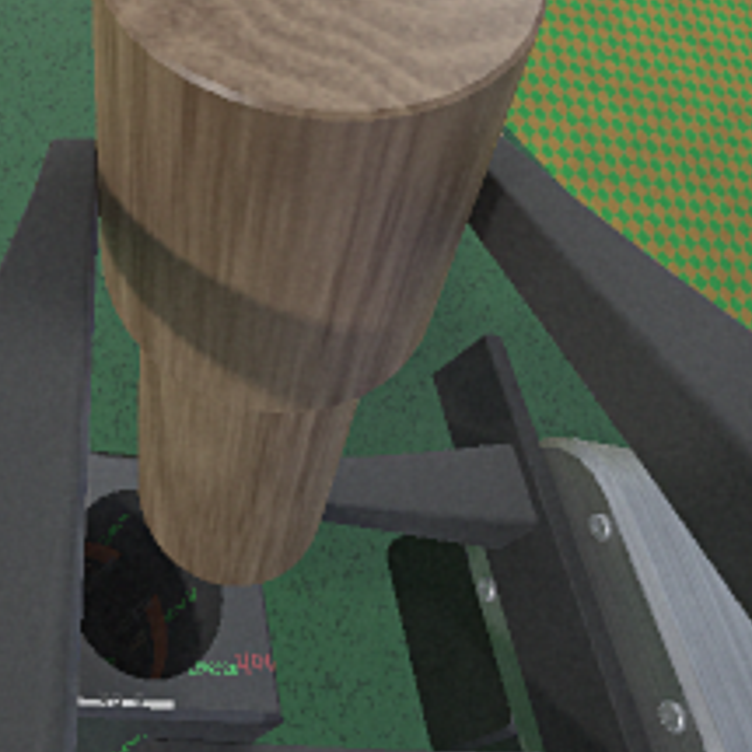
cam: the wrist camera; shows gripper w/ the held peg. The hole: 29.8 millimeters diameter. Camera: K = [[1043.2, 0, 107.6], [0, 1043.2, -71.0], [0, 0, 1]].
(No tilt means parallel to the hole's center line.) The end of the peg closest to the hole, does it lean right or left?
It leans right.
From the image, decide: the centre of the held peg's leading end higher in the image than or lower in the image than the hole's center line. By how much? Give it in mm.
4 mm higher
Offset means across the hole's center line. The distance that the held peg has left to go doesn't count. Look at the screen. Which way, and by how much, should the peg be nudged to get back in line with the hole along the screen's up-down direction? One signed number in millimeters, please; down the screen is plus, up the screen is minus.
+4 mm
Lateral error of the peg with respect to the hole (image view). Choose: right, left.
Right
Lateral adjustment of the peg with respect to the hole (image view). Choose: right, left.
Left
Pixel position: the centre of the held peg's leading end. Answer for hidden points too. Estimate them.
x=228, y=487
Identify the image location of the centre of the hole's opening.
x=144, y=578
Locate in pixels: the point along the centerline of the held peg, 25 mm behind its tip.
x=239, y=419
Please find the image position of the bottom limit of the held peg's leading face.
x=236, y=575
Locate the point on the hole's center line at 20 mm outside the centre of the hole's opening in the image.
x=189, y=535
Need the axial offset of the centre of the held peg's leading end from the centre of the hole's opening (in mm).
30
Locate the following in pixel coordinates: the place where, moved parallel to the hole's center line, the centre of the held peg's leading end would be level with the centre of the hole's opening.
x=160, y=554
